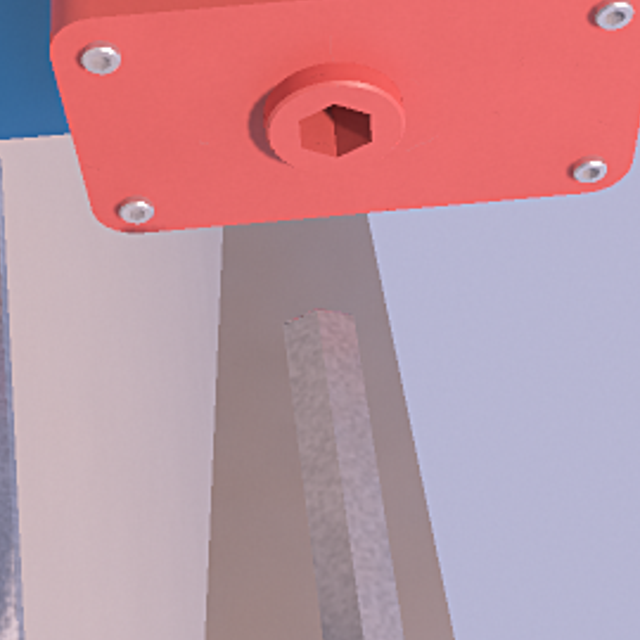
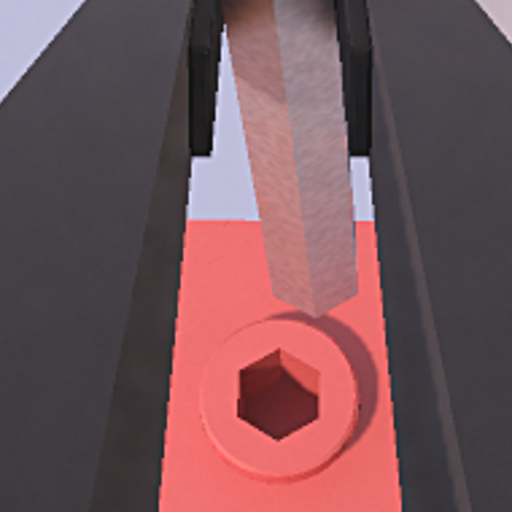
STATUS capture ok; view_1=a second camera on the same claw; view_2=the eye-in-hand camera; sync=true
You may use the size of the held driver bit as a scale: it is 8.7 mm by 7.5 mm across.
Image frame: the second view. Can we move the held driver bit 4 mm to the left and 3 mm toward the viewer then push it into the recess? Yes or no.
No. Swing the held driver bit's tail end 2° to the right and 4° toward the viewer, pivoting on its tip. Then make that move, and slide it straight in.
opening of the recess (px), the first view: (335, 131)
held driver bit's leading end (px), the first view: (318, 326)
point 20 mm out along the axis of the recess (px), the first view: (351, 272)
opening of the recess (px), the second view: (278, 394)
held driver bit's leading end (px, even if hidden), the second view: (315, 274)
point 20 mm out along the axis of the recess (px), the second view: (271, 328)
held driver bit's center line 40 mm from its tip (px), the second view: (285, 38)
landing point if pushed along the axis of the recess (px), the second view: (319, 358)
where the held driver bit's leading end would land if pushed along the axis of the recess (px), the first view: (302, 155)
